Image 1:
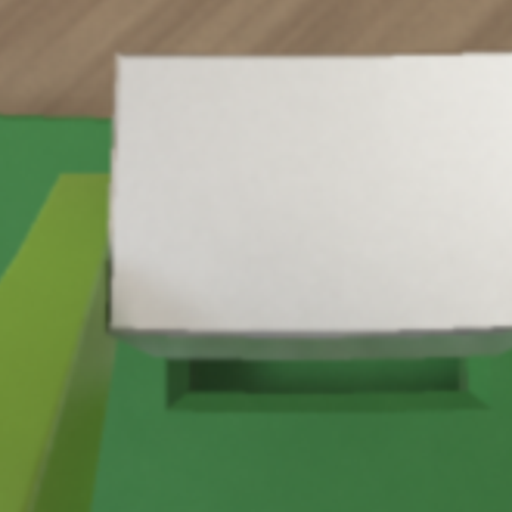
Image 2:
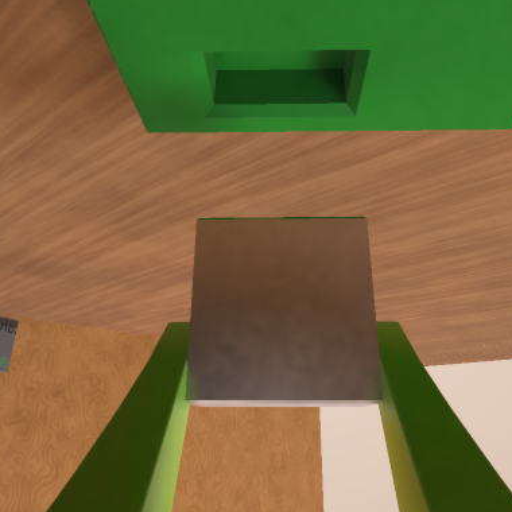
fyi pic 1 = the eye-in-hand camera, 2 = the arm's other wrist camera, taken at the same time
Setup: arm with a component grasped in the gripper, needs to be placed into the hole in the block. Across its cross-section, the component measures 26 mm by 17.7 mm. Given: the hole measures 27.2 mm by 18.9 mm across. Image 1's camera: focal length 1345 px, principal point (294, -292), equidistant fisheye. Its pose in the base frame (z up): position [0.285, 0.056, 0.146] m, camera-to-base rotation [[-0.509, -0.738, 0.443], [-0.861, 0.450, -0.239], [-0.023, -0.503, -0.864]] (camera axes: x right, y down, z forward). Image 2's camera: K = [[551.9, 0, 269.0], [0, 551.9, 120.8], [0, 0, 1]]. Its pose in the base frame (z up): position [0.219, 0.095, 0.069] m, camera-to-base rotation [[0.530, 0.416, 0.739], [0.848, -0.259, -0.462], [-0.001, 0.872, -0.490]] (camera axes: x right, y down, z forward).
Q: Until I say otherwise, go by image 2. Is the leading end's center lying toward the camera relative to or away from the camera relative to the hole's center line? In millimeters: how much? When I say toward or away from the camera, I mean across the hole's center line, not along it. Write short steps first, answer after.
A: Leading end at (281, 233), hole at (279, 87)
Gap along the axis ≈ 28.2 mm
Pushed straight in, it lands at (280, 91)
Its miss has a component of 4.3 px away from the camera
Scale that way ≈ 2.83 px/mm
Offset = 4.3 / 2.83 = 1.5 mm
=> Away, 1.5 mm
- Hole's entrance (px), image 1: (328, 298)
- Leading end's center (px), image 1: (327, 248)
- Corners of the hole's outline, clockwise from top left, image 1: (190, 204), (464, 202), (470, 389), (186, 391)
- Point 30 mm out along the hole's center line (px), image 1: (328, 264)
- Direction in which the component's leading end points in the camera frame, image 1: [0.03, 0.51, 0.86]
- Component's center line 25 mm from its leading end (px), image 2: (283, 401)
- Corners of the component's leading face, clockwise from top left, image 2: (196, 217), (366, 215), (353, 248), (210, 249)
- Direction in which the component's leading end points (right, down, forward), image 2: [0.00, -0.88, 0.48]
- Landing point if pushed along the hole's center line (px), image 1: (327, 283)
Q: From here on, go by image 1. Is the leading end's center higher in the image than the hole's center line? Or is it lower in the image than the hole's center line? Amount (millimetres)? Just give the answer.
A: Higher, 1.5 mm
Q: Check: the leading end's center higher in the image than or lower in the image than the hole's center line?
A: Higher
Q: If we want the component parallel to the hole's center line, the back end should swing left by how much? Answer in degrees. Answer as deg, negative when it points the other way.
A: 0
